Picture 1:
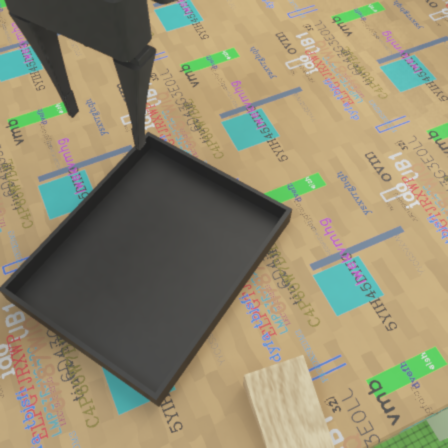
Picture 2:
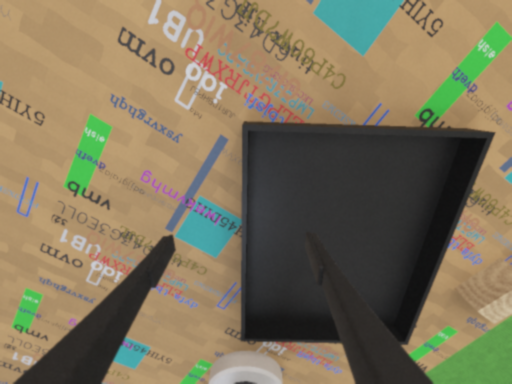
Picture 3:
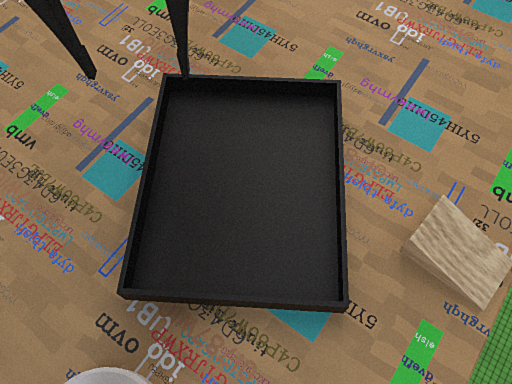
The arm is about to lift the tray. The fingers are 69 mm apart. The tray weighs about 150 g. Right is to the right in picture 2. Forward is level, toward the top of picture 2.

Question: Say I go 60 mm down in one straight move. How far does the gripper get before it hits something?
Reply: All the way
